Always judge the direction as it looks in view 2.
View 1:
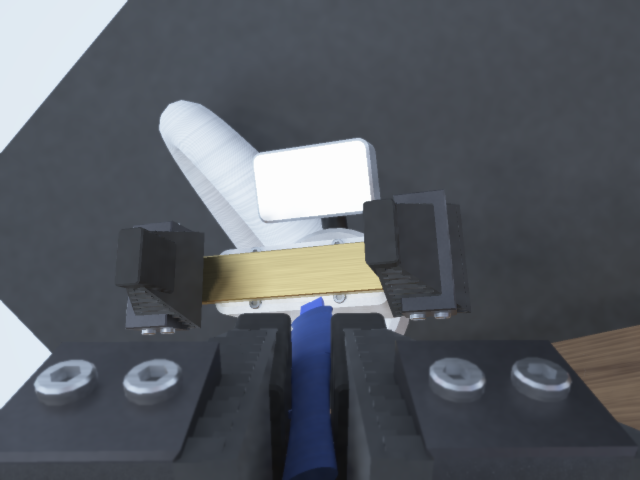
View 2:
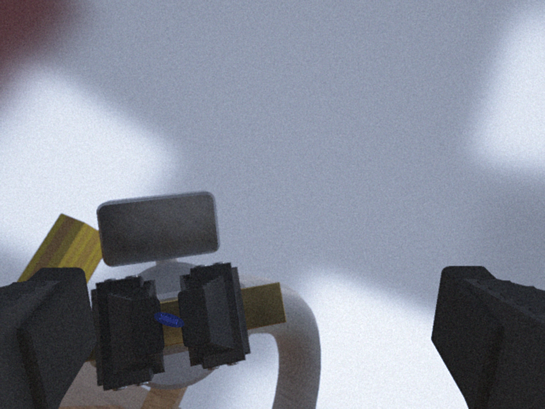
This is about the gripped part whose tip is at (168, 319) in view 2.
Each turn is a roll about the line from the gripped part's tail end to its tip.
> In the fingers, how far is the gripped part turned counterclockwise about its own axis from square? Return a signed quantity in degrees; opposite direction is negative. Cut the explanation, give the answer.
-28
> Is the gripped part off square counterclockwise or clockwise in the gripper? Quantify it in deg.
28° clockwise
